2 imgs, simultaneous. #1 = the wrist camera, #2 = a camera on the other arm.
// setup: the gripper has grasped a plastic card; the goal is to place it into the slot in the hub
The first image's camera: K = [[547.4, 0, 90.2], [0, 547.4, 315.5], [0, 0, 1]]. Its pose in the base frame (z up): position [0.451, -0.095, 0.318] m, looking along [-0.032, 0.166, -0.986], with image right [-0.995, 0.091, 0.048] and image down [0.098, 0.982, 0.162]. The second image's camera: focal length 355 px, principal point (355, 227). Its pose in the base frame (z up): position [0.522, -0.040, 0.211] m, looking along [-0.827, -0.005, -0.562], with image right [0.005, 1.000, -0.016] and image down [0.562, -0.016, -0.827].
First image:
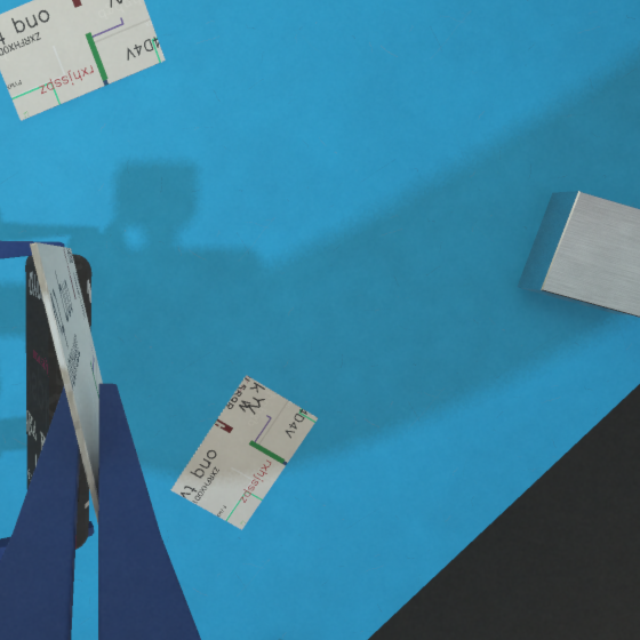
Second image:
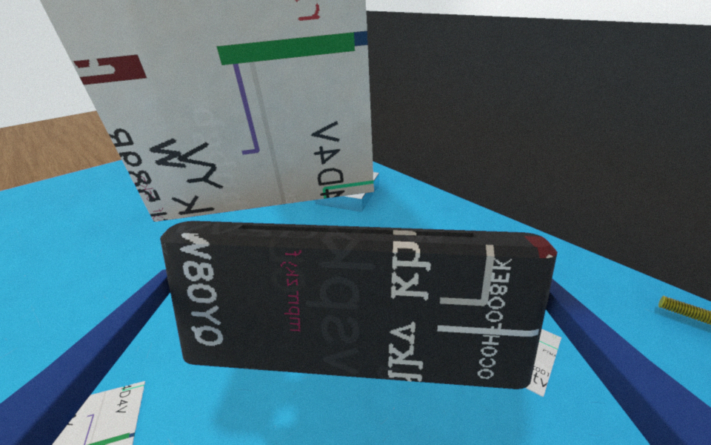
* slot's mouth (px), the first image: (75, 413)
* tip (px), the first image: (91, 342)
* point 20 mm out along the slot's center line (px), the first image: (96, 437)
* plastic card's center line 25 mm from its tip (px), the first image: (90, 359)
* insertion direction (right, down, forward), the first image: [-0.30, -0.15, 0.94]
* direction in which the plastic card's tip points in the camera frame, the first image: [0.01, -0.11, 0.99]
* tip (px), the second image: (266, 206)
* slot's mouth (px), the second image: (353, 230)
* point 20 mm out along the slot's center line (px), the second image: (354, 144)
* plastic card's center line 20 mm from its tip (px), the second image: (245, 128)
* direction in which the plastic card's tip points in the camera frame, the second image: [0.07, 0.79, 0.61]
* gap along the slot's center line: 4.5 mm
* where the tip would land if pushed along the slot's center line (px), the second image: (268, 223)
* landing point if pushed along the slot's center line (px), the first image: (86, 339)
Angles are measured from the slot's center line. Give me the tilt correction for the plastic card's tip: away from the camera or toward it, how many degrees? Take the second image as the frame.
Toward the camera, 17.5°
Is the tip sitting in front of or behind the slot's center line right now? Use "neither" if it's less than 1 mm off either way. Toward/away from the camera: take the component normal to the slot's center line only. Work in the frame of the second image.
behind
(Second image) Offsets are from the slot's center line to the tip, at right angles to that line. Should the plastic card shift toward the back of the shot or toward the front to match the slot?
Toward the front
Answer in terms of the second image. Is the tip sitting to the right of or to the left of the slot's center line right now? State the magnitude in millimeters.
20.7 mm left
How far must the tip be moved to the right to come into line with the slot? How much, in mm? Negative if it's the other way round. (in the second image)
20.7
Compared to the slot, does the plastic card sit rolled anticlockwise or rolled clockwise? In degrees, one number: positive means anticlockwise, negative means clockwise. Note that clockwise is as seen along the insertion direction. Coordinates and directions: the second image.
13.4
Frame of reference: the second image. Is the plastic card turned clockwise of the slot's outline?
No.
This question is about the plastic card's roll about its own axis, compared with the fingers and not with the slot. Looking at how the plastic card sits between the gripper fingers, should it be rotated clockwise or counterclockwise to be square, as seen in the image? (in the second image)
Clockwise
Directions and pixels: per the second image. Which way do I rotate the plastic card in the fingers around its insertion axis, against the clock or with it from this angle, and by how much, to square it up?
With the clock, 13.4°
